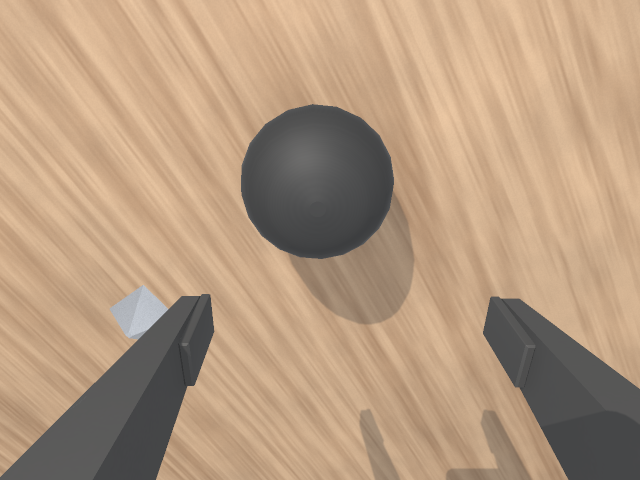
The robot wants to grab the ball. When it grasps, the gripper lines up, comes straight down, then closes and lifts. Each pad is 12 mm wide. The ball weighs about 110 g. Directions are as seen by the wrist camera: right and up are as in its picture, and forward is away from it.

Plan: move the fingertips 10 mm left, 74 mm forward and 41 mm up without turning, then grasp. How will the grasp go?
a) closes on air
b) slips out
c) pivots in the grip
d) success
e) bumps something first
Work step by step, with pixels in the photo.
Open fingertips: (232, 192) and (397, 194)
Their height above the table: 42 mm
Way in: clear.
The fingers overlap it by 27 mm from their tips.
Width at the pads: 67 mm
Once gripped, the pads press on it about 10° from head-on.
Weight: about 110 g
Center of mass: (317, 183), 3 mm horizontally from the middle of where it's gripped
The pads can hold that.
Answer: d
